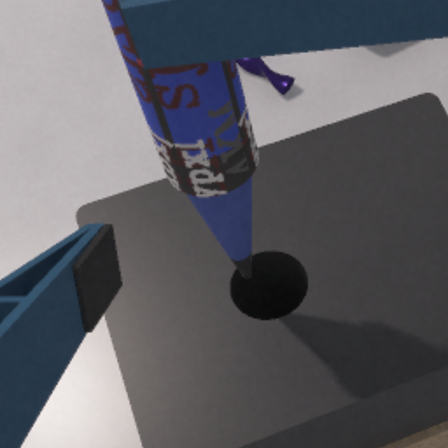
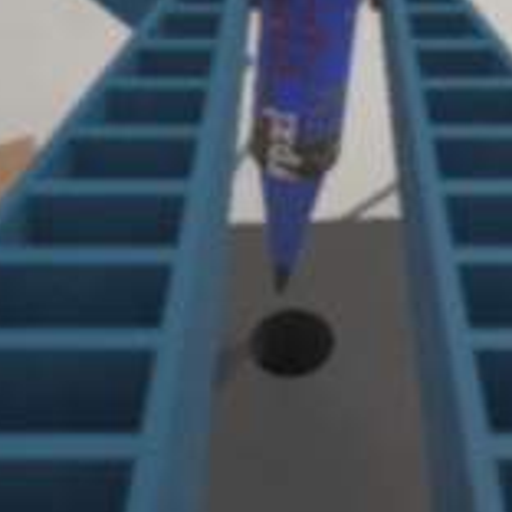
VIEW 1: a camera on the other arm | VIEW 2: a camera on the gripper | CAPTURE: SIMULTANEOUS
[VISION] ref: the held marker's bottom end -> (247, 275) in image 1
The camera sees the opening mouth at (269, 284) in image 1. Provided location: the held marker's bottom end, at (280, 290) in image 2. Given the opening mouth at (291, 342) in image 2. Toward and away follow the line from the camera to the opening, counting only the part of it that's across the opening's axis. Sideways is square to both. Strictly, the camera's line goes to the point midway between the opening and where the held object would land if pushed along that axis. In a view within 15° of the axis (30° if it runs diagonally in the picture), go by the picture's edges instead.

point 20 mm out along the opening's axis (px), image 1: (254, 236)
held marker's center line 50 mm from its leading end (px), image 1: (191, 93)
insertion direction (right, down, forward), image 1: [-0.01, 0.47, 0.88]
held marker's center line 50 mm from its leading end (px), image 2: (302, 74)
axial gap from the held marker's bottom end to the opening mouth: 9.8 mm
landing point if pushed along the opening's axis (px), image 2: (282, 326)
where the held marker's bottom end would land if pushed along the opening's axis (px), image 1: (254, 297)

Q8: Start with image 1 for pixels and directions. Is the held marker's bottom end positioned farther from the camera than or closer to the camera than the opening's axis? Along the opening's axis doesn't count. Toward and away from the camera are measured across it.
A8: closer

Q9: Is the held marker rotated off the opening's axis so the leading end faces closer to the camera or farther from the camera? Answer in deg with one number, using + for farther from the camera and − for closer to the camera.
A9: -7

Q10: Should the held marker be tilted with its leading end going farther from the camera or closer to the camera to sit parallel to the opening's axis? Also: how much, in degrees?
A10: farther, 7 deg

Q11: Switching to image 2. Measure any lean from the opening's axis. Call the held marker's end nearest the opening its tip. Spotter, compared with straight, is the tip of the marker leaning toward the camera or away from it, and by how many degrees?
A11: Away from the camera, 2°

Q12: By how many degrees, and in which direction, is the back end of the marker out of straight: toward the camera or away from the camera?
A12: 2°, toward the camera

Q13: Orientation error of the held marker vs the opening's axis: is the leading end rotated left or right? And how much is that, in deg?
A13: left, 7 deg

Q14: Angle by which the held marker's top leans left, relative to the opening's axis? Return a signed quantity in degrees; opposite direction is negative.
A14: -7
